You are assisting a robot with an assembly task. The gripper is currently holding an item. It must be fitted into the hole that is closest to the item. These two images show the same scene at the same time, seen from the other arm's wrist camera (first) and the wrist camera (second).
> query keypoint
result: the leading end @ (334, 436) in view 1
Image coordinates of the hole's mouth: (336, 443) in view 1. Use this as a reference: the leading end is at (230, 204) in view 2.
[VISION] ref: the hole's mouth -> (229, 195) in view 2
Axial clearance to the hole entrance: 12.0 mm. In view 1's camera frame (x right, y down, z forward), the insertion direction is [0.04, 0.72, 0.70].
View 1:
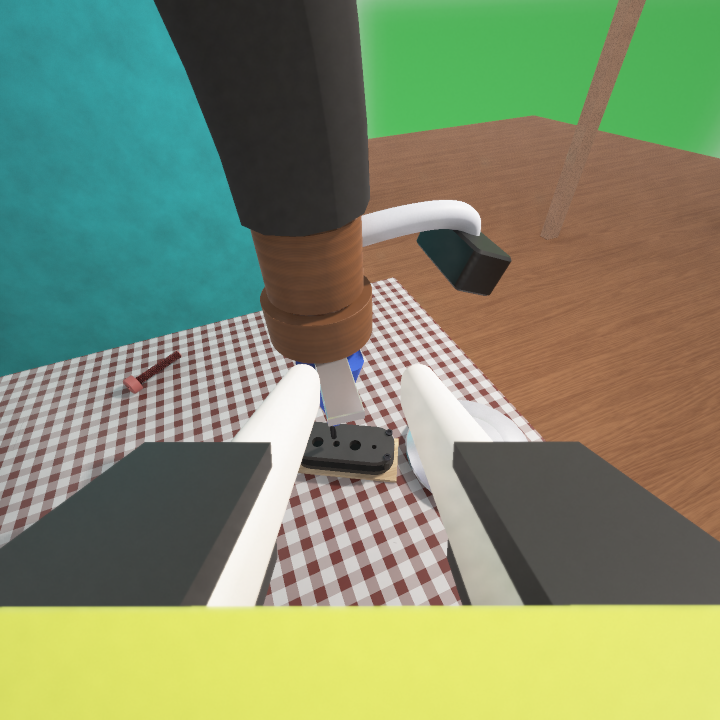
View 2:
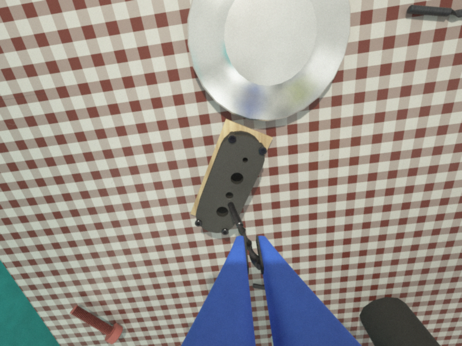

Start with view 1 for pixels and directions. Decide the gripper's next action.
Swing the item's tail end 13 degrees away from the camera, pivoting on its leading end. Move the item 1.0 mm right and 0.9 mm away from the camera. Then push it straight in.
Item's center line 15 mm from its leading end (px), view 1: (333, 430)
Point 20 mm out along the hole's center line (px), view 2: (229, 208)
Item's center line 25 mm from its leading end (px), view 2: (239, 223)
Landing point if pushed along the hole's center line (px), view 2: (230, 196)
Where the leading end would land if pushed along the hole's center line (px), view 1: (335, 444)
